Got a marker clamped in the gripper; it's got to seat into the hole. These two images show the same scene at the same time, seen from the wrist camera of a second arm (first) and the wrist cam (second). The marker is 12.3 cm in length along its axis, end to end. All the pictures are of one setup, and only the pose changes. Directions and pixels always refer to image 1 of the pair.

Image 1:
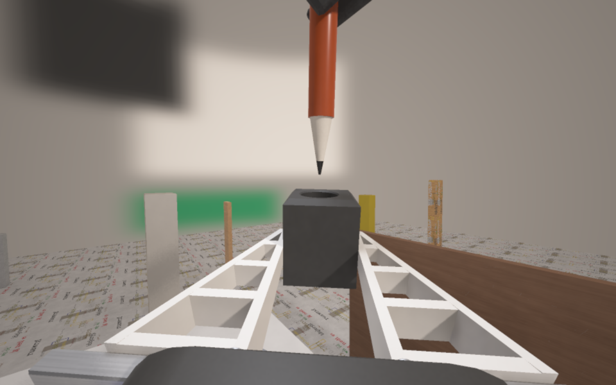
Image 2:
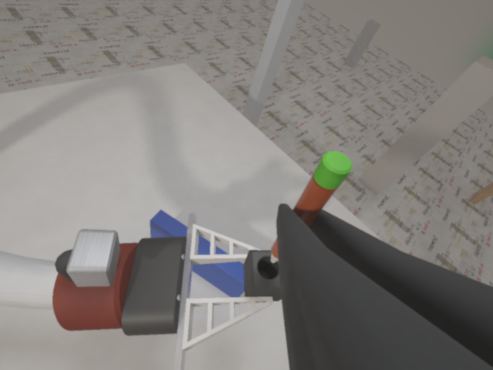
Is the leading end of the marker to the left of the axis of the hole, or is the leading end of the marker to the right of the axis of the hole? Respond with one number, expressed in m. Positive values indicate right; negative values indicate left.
0.0000

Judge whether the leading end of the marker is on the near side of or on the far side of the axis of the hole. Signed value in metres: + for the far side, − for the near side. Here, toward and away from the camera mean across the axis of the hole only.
0.0000
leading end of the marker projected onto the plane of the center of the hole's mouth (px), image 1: (319, 193)

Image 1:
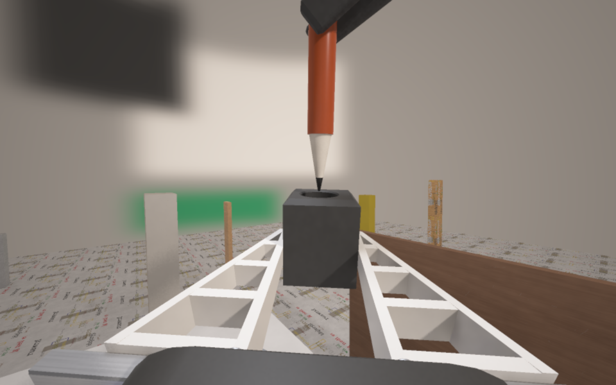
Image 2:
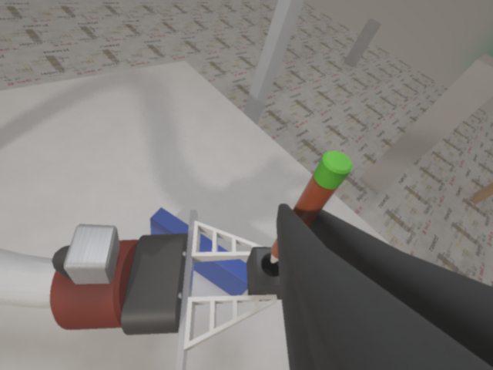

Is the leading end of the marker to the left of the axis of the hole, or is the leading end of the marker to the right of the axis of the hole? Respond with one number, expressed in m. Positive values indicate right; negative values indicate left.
-0.0001

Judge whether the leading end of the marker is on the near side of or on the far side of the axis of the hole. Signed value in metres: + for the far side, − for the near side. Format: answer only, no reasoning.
-0.0018
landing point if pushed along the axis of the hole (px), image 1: (318, 194)

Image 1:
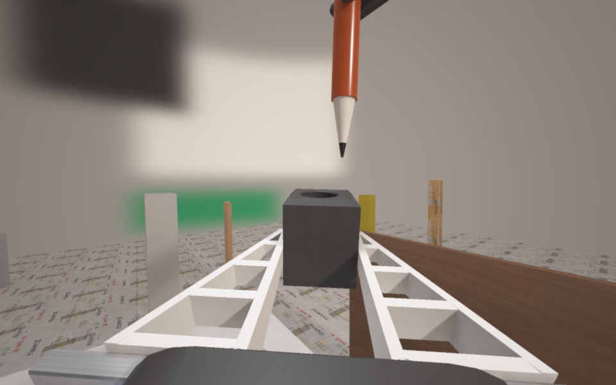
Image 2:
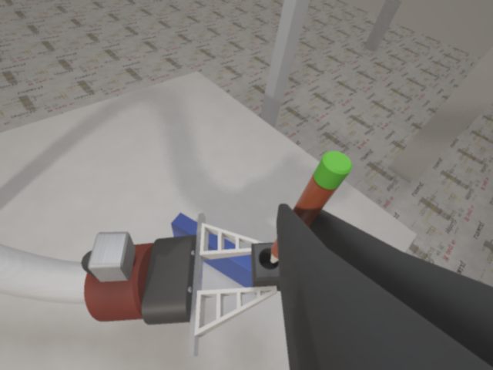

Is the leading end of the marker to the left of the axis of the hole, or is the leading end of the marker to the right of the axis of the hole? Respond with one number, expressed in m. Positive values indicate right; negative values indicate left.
0.0105

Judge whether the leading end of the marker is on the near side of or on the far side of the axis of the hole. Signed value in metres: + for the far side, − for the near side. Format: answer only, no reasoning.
-0.0007
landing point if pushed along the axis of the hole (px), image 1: (340, 194)

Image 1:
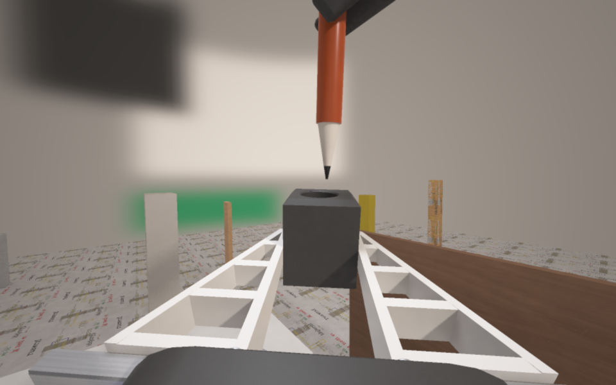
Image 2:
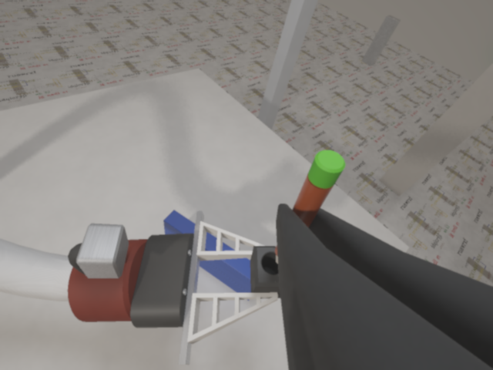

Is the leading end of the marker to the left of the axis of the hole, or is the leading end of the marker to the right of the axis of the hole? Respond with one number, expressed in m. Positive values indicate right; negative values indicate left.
0.0036

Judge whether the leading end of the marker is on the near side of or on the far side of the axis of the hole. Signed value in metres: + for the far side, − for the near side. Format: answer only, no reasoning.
0.0020
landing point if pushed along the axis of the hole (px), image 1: (326, 193)

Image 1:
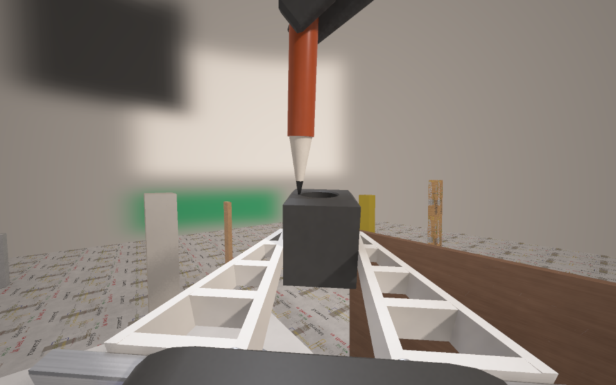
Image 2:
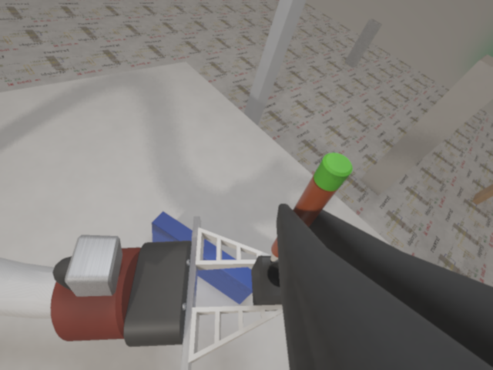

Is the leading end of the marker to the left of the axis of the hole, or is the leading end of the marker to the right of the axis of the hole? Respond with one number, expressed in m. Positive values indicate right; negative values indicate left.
-0.0097

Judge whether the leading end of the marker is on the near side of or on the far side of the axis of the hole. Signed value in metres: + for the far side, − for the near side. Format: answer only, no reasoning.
-0.0051
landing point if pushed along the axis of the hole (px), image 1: (299, 195)

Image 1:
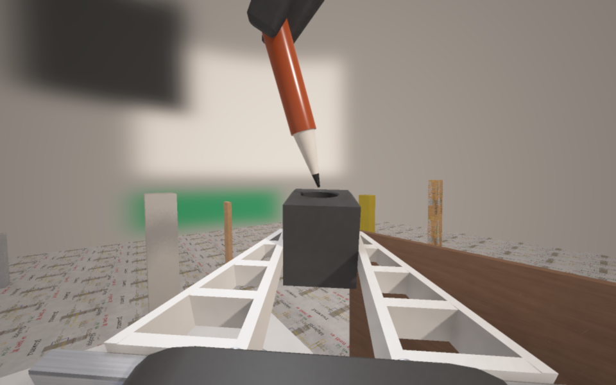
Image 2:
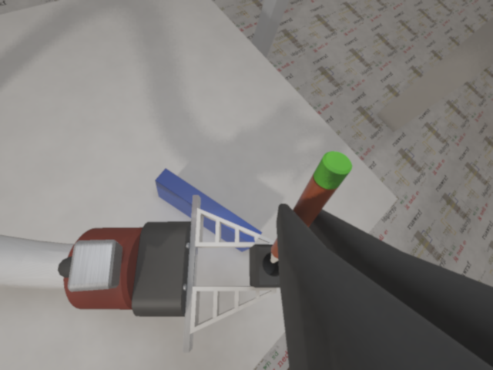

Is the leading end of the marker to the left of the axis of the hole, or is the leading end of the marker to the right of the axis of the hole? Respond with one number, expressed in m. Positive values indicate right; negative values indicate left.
-0.0002

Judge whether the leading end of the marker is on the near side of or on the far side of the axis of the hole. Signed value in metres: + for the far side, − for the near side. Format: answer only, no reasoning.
-0.0034
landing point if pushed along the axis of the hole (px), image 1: (318, 195)
